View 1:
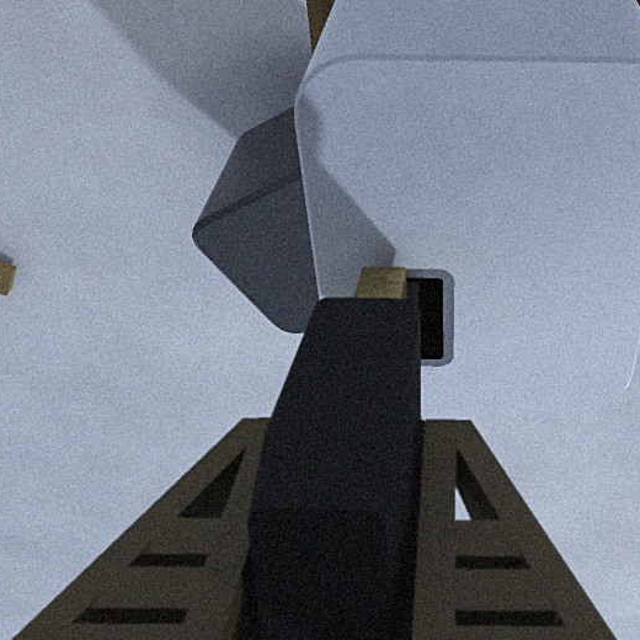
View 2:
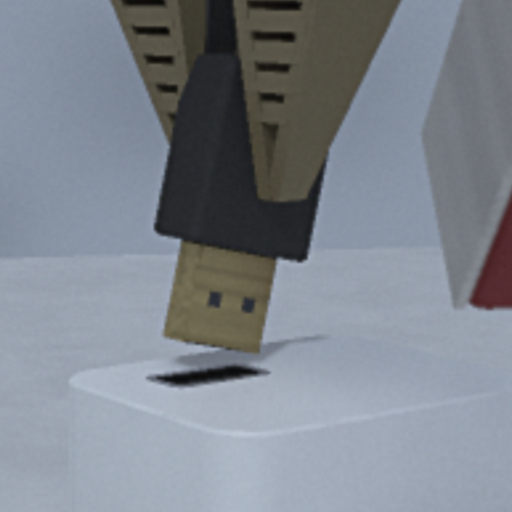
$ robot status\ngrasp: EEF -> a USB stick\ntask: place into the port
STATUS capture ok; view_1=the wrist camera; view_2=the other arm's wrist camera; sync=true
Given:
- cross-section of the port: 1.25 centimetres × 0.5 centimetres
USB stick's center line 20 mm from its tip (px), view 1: (358, 449)
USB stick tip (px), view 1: (385, 316)
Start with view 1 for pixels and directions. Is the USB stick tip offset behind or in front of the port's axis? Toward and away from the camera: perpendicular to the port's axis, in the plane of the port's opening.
in front
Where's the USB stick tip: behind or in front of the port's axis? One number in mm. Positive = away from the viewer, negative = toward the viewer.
-2.7
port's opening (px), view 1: (420, 320)
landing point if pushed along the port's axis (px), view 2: (210, 367)
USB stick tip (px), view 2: (210, 345)
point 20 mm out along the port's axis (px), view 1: (410, 484)
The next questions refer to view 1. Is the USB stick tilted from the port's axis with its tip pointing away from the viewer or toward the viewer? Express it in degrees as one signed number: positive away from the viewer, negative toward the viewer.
14
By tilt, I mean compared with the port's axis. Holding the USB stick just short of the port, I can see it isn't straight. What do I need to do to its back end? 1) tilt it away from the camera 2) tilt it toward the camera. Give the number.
1
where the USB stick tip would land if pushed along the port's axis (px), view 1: (387, 299)
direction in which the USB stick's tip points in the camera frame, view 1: [0.01, -0.36, 0.93]
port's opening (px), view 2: (208, 375)
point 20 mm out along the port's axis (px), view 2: (210, 209)
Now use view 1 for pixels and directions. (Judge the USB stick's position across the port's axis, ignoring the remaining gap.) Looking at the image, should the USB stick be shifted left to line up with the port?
No
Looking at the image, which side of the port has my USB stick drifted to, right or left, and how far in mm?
Left, 3.8 mm
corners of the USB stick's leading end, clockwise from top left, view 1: (362, 264), (406, 265), (407, 365), (366, 365)
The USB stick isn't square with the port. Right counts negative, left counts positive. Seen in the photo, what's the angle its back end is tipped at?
2°
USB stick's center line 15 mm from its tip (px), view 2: (234, 224)
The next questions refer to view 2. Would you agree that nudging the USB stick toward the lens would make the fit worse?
No
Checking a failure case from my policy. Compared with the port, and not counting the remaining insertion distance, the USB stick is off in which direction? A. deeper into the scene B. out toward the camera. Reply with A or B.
A
